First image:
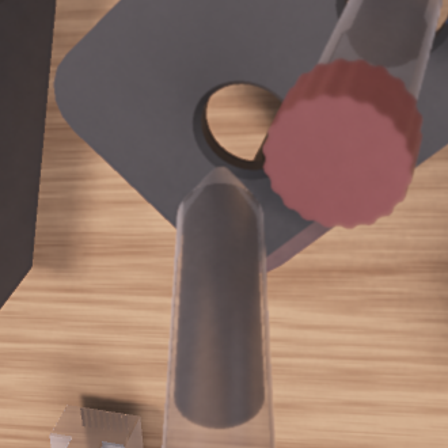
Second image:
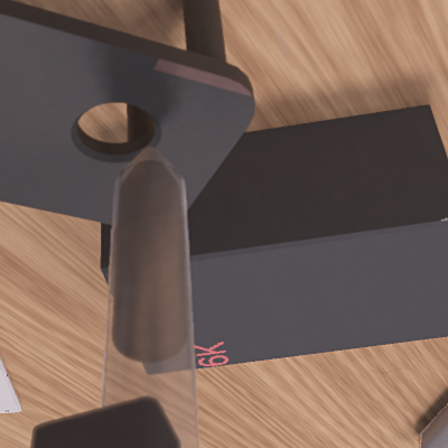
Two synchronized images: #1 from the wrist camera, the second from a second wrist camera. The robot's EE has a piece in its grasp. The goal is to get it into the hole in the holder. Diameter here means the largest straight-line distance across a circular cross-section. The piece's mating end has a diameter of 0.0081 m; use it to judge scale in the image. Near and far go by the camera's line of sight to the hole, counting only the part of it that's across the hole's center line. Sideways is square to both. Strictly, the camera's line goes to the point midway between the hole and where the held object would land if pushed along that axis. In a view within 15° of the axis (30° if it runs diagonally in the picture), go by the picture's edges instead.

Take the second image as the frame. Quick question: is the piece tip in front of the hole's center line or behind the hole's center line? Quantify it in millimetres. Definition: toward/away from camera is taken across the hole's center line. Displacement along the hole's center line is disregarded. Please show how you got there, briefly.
The second image: tip at (150, 153), hole at (116, 134)
The first image: tip at (220, 175), hole at (245, 131)
Let g be the gap along the axis, d the offset away from the second image's camera, and s the offset to the right in the second image
s ≈ 4.0 mm
In the second image it looks 2.4 mm out along the axis: 0.75 g + 0.66 d - 0.02 s = 2.4
In the first image it looks 0.0 mm across the axis (right is positive): -1.0 d + 0.08 s = 0.0
Solving: g = 3.0 mm, d = 0.3 mm
=> behind, 0.3 mm
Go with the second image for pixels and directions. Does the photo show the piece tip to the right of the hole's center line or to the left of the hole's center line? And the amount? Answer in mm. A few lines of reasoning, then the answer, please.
Tip at (150, 153), hole at (116, 134)
Gap along the axis ≈ 3.0 mm
Pushed straight in, it lands at (149, 135)
Its miss has a component of 32.9 px to the right
Scale that way ≈ 8.14 px/mm
Offset = 32.9 / 8.14 = 4.0 mm
=> right, 4.0 mm
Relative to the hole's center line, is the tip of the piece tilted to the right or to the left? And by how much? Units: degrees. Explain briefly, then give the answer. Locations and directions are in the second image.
Tip at (150, 153)
30 mm back along its center line: (149, 336)
If it were straight, that would be at (159, 387)
The difference has a component of 9.6 px to the left
At about 10.53 px/mm, that's 9.6 / 10.53 = 0.9 mm
Its rear end leans asin(0.9 / 30) = 2° that way, so its tip points to the right
=> right, 2°
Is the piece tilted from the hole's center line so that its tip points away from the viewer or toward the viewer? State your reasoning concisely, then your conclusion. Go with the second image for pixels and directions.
If it were straight, the piece would be seen about 50° from end-on
It's seen about 34° from end-on
Its rear end leans 50 - 34 = 16° toward the viewer, so its tip points away from the viewer
=> away
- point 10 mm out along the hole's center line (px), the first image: (218, 180)
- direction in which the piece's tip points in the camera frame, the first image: [-0.03, -0.52, 0.85]
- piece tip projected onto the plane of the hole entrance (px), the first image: (228, 160)
